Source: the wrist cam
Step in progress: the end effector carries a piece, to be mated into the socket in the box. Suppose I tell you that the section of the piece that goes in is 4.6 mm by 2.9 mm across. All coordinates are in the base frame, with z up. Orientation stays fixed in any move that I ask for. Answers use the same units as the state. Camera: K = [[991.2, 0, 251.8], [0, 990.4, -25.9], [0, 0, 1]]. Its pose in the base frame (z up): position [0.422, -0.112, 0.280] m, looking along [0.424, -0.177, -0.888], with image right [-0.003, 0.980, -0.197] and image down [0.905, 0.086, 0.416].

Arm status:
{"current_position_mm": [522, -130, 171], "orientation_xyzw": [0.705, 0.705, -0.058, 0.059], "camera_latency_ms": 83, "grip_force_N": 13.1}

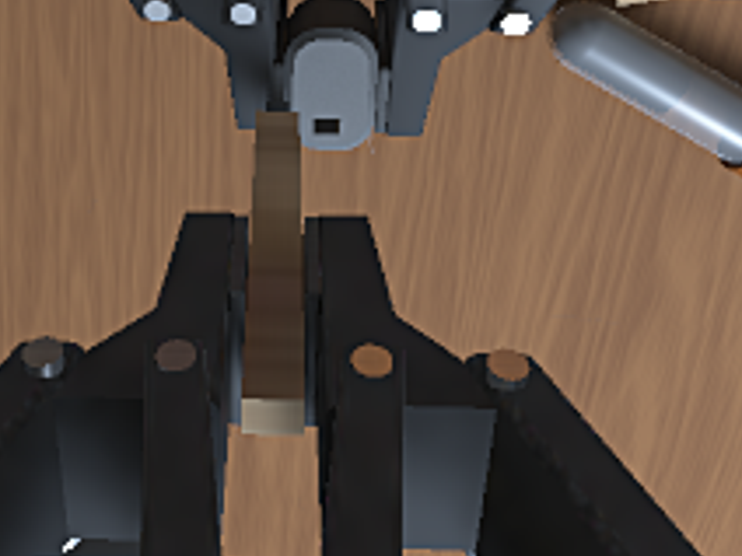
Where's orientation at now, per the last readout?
[0.705, 0.705, -0.058, 0.059]
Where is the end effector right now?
[522, -130, 171]
